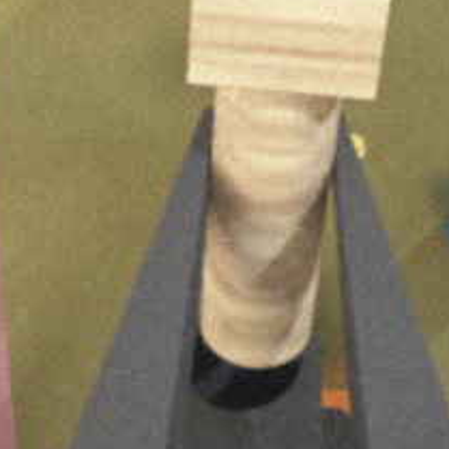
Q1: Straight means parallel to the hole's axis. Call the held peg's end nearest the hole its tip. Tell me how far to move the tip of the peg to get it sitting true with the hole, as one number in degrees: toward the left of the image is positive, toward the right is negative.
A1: -7°
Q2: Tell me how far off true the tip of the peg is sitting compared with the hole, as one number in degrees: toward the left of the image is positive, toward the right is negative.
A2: 7°
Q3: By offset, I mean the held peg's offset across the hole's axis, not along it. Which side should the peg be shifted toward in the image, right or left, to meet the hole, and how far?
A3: Left, 3.3 mm
